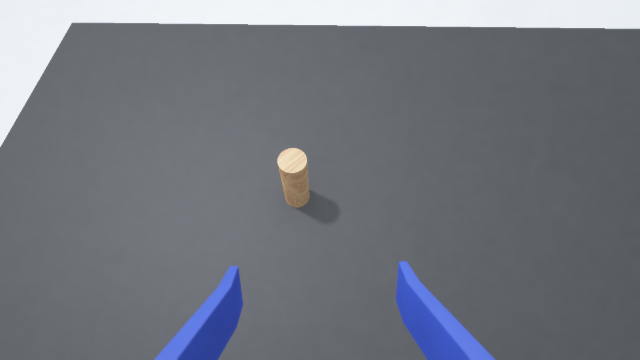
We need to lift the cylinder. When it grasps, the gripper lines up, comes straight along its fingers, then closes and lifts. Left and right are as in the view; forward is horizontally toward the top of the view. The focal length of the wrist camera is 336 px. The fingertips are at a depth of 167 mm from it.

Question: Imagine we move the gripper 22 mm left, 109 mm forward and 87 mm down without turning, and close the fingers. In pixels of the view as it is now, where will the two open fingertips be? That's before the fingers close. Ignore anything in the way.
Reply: (250, 179) and (339, 176)

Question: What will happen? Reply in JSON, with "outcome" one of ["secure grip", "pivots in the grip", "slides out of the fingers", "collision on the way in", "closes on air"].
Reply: {"outcome": "secure grip"}
